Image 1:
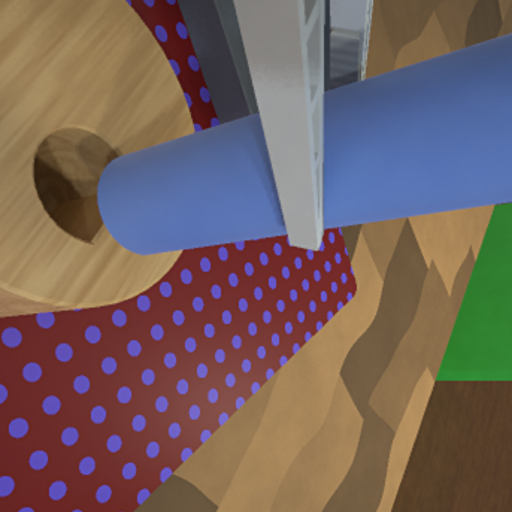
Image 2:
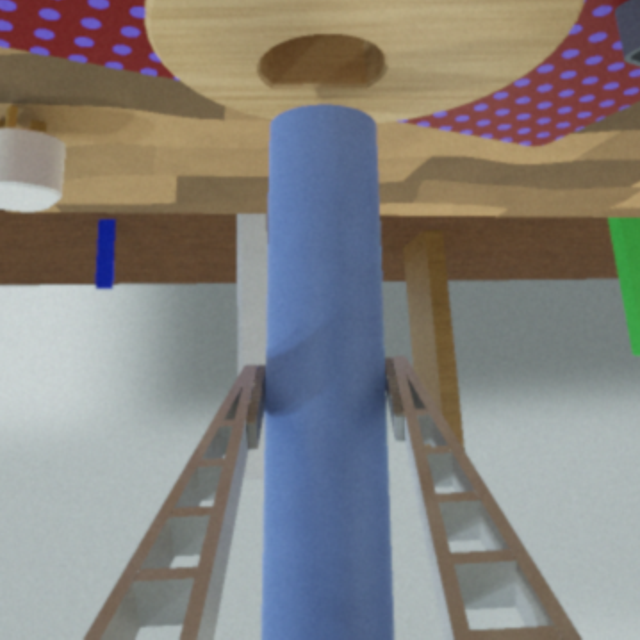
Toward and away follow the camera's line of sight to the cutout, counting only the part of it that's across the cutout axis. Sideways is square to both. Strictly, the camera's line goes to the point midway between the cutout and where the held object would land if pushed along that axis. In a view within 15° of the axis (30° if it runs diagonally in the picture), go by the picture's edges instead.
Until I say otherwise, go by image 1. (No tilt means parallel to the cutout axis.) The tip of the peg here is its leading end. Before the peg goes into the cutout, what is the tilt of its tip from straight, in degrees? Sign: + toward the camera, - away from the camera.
-2°
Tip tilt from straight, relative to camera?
2° away from the camera.
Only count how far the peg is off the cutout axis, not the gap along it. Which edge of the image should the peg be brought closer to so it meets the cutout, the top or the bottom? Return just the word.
top
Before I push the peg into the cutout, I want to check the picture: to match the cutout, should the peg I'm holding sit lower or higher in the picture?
higher
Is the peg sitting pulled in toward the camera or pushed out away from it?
Pushed out away from the camera, 6.2 mm.
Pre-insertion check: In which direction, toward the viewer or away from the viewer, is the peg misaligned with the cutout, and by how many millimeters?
Away from the viewer, 6.2 mm
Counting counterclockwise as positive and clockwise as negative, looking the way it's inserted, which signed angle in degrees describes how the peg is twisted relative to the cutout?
6°
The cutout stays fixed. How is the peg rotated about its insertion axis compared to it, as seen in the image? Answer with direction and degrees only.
counterclockwise 6 degrees
